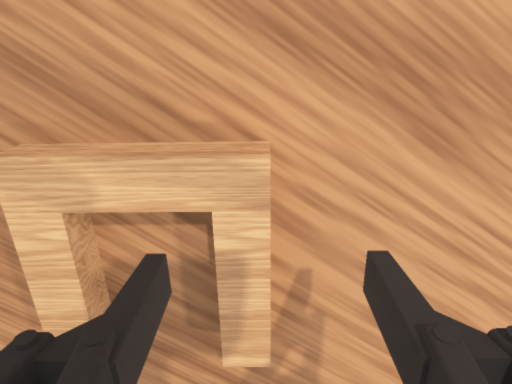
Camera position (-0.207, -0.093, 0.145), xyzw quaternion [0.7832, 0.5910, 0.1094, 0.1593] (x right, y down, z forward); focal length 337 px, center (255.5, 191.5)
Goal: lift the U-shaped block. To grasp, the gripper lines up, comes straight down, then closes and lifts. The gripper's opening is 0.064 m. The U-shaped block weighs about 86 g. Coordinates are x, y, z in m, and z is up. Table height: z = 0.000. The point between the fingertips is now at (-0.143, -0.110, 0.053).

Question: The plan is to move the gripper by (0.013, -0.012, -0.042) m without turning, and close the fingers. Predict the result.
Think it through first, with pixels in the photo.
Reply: Open fingertips: (178, 248) and (317, 246)
Their height above the table: 0.011 m
Way in: clear.
The fingers overlap it by 0.009 m from their tips.
Width at the pads: 0.023 m
Once gripped, the pads press on it head-on.
Weight: about 86 g
Center of mass: (151, 245), 0.043 m horizontally from the middle of where it's gripped
The pads can hold that.
Answer: It's held firmly, and lifts cleanly.
